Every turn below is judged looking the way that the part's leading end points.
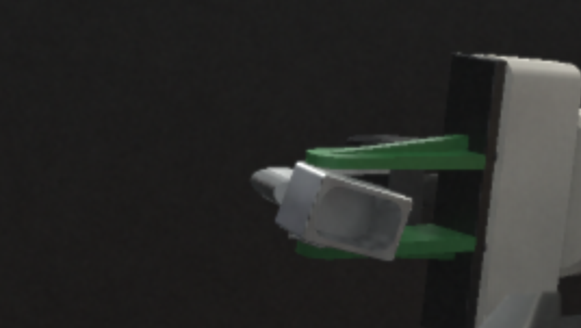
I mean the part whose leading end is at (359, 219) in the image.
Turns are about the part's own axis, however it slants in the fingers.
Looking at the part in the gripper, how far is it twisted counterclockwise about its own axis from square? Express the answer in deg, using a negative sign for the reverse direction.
14
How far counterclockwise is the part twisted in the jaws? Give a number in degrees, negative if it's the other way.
14
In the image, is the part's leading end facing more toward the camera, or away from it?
Toward
